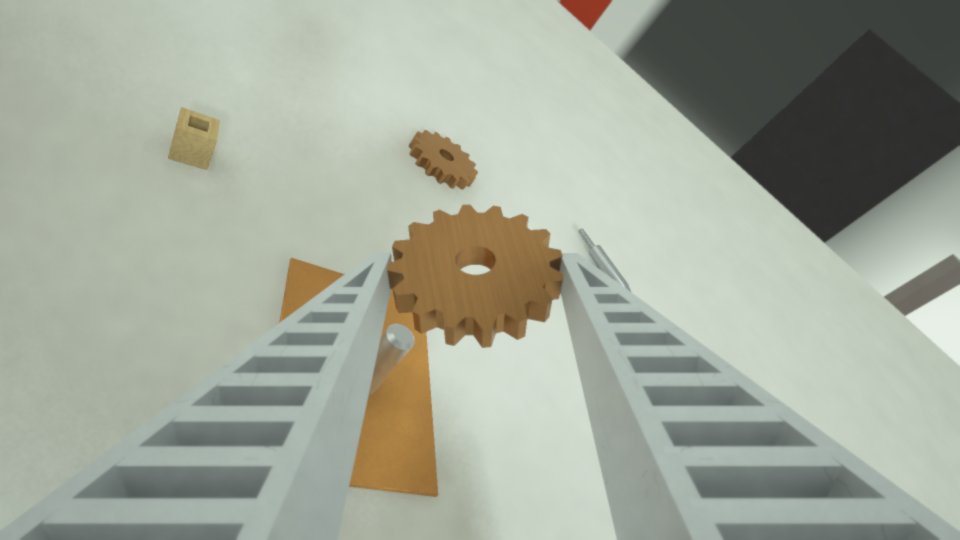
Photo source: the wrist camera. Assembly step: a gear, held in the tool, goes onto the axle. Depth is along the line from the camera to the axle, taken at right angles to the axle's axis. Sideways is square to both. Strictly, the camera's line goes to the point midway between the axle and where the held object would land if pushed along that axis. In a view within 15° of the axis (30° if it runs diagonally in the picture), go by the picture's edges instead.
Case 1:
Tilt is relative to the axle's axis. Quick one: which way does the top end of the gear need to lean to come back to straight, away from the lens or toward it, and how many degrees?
Away from the lens, 18.8°
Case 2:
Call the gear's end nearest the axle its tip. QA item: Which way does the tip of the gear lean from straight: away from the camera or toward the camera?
The tip leans 18.8° away from the camera.
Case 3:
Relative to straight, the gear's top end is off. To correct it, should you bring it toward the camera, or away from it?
away
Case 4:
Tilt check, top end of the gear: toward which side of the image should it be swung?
Right
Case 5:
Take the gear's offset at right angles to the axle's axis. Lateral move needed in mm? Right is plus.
-5.9 mm
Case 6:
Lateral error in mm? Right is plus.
5.9 mm
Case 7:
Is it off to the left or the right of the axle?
right
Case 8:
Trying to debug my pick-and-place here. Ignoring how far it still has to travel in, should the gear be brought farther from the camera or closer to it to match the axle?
Farther
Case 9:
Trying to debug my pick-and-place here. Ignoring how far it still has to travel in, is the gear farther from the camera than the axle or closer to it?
Closer
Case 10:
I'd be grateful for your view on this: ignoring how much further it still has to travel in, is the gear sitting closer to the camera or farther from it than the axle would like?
closer
